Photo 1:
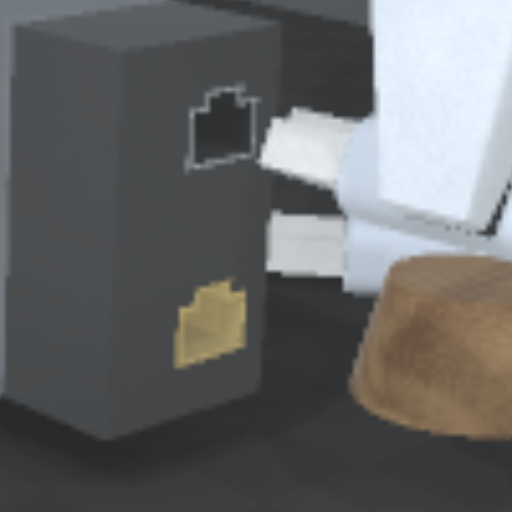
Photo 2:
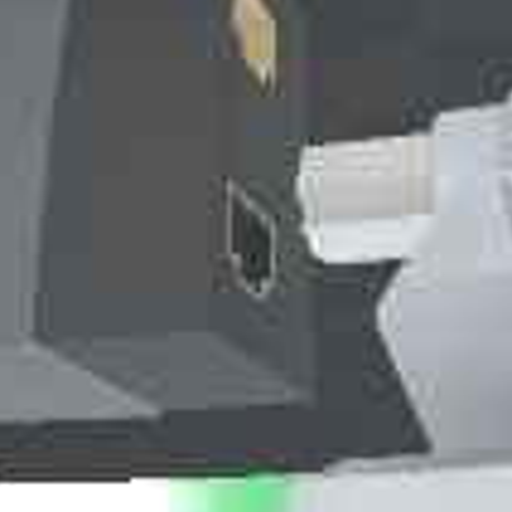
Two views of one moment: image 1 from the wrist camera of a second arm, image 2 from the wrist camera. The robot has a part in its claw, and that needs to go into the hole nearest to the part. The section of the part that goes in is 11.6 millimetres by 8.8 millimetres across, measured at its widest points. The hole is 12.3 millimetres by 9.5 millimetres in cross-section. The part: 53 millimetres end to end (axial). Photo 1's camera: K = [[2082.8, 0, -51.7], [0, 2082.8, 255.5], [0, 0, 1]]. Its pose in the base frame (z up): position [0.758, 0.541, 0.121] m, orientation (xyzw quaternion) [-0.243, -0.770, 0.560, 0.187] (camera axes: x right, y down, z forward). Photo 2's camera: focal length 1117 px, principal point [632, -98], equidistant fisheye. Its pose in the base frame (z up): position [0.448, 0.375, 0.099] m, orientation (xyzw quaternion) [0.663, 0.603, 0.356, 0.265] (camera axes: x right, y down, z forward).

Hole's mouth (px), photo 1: [222, 133]
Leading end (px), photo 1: [290, 150]
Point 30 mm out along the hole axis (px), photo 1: [395, 180]
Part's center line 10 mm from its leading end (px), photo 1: [347, 164]
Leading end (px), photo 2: [314, 206]
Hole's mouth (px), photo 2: [250, 238]
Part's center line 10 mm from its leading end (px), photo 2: [401, 197]
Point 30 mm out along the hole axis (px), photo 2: [506, 202]
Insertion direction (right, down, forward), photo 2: [-0.98, 0.18, -0.02]
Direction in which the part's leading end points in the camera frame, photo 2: [-0.99, 0.14, -0.02]
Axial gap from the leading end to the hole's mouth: 9.2 mm
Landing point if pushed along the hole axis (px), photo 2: [237, 216]
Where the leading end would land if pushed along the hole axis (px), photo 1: [240, 137]

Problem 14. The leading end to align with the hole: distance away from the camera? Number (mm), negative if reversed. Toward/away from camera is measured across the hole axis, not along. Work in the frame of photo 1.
-4.0

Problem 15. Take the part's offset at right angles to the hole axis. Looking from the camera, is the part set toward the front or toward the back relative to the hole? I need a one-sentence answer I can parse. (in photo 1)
It is set toward the back.

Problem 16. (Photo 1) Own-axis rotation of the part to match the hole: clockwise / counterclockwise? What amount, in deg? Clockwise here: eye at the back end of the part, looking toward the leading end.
Counterclockwise, 23°
